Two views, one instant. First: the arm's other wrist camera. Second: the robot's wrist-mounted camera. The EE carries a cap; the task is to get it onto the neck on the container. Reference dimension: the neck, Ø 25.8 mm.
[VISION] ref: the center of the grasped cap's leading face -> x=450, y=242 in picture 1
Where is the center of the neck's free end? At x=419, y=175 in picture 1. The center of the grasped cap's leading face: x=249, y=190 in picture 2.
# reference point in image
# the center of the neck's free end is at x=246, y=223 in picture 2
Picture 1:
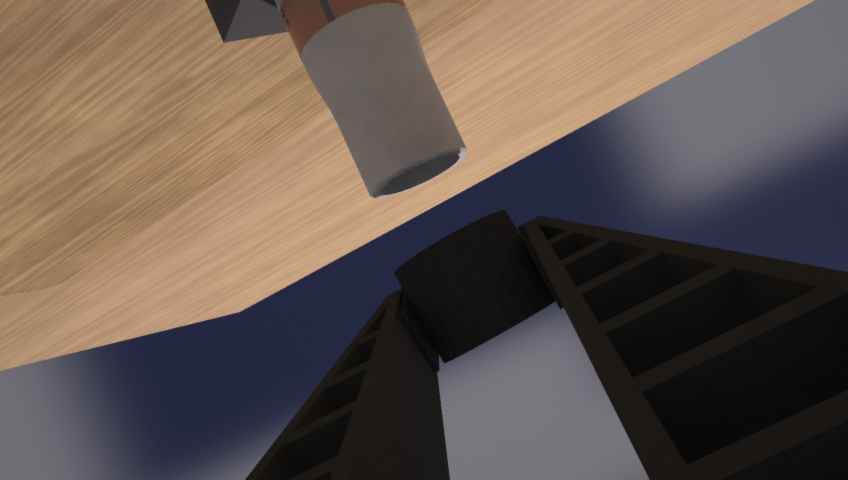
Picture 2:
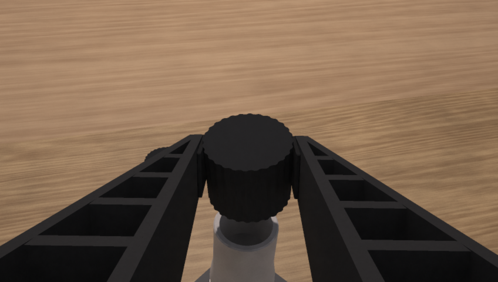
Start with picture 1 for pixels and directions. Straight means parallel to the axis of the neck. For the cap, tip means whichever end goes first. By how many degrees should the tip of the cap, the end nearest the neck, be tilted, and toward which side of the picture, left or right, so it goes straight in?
5° to the right

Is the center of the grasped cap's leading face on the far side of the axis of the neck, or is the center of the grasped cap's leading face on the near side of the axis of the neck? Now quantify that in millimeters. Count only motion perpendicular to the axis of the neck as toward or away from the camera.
Far side, 0.9 mm
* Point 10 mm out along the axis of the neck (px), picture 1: x=437, y=212
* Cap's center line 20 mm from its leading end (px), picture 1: x=492, y=316
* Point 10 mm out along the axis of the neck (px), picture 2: x=247, y=206
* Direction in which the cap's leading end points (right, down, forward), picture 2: [0.03, 0.77, 0.63]
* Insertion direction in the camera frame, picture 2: [-0.05, 0.77, 0.63]
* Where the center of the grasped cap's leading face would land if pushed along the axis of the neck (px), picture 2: x=247, y=222
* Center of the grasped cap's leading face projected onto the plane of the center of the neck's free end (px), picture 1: x=419, y=176

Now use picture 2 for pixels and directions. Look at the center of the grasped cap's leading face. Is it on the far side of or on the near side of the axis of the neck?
Far side

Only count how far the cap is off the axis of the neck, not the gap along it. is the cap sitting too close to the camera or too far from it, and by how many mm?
too far from the camera, 0.9 mm
